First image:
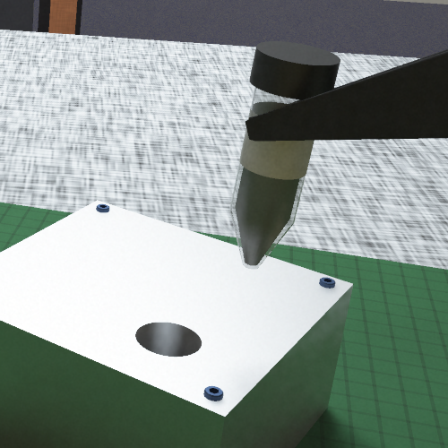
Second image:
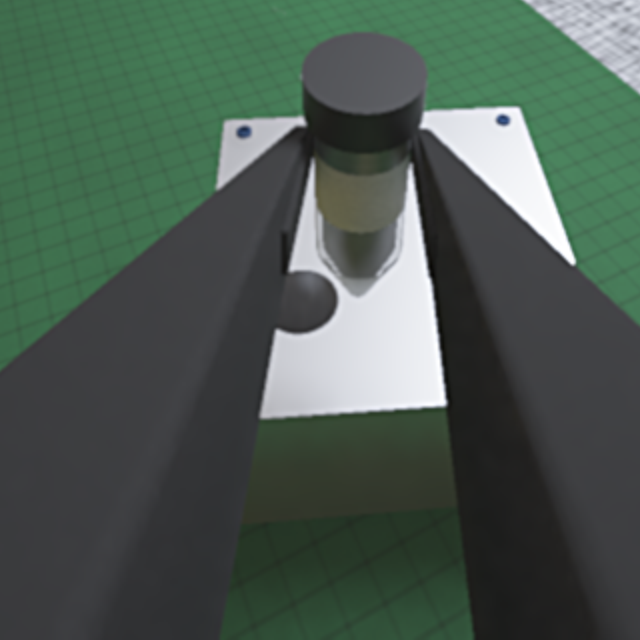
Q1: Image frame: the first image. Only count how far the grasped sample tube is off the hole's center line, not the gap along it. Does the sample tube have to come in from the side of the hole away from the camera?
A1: Yes
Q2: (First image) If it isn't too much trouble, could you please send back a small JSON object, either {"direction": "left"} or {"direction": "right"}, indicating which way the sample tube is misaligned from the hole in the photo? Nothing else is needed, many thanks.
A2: {"direction": "right"}
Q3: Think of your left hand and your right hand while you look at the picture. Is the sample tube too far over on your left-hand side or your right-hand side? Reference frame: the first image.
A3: It's too far over on the right-hand side.
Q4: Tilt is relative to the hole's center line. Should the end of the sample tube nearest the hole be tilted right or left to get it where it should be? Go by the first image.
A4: right
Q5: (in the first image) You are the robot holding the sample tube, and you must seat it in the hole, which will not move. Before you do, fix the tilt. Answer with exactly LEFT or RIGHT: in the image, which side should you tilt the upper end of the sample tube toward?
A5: LEFT
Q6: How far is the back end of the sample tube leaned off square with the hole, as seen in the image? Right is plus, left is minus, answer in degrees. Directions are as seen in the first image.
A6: 3°
